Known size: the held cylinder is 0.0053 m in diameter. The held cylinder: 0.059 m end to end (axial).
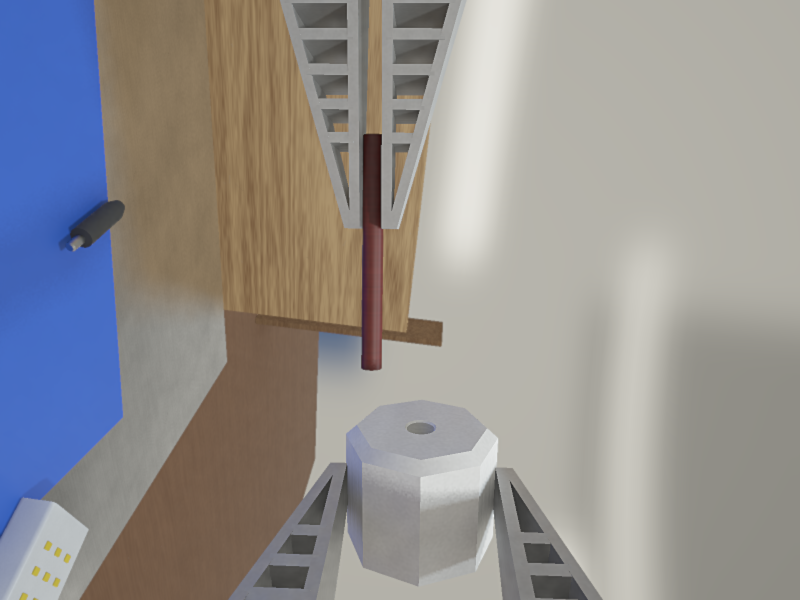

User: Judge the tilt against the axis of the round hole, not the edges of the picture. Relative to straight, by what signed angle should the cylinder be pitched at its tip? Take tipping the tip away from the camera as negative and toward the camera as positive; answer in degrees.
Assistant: -7.5°

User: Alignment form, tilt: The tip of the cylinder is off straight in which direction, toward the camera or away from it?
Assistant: The tip is off straight by 7.5° toward the camera.

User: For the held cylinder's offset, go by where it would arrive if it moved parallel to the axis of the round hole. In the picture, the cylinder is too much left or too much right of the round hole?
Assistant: Too much left

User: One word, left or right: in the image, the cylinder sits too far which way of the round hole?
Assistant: left

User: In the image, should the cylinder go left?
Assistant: No

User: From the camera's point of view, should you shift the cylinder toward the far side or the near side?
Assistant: The near side

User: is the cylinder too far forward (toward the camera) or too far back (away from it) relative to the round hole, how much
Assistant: too far back, 27.6 mm
